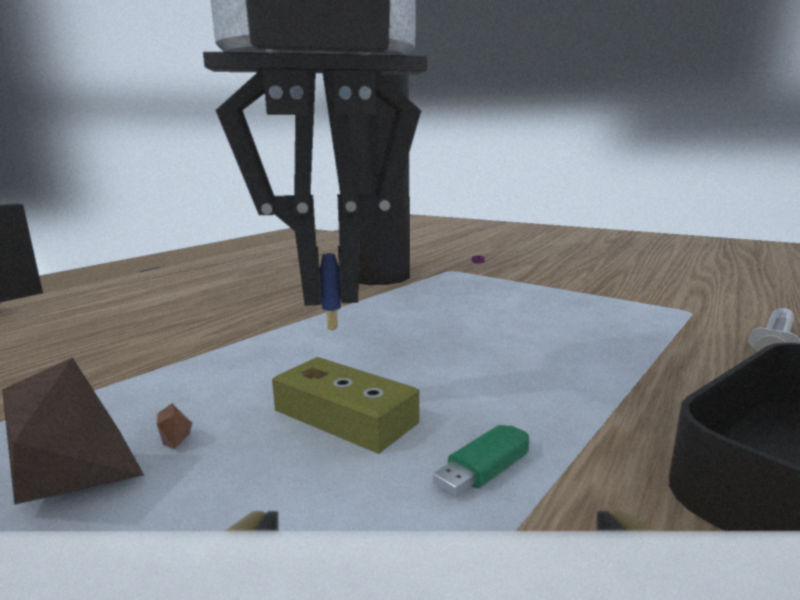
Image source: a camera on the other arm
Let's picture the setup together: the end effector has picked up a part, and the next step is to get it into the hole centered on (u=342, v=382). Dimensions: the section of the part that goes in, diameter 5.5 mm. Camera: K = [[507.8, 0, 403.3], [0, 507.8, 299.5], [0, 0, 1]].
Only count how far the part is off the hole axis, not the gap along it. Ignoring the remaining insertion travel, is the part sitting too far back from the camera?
Yes.
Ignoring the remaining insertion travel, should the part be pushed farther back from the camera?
No.
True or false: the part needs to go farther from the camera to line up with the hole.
False
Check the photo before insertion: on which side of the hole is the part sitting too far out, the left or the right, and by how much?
The left, 3.7 mm
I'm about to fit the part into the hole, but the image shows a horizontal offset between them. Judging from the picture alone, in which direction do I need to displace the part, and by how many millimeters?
Right, 3.7 mm.
